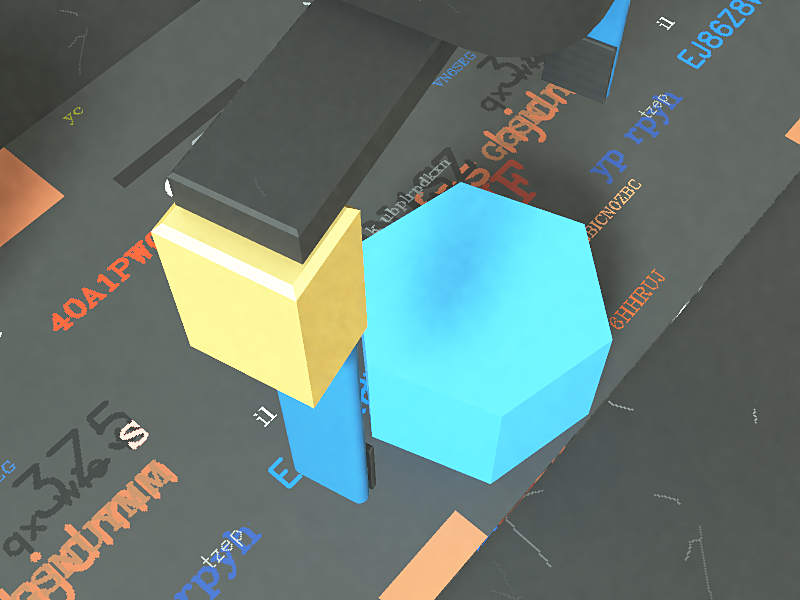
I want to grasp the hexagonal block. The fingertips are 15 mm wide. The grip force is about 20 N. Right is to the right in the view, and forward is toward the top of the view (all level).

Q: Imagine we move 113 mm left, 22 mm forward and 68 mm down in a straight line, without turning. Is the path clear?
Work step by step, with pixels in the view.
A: Path of the gripper's tip: (468, 259) to (30, 332)
Height above the table: 103 mm to 35 mm
Nothing is in the way.
Answer: Yes
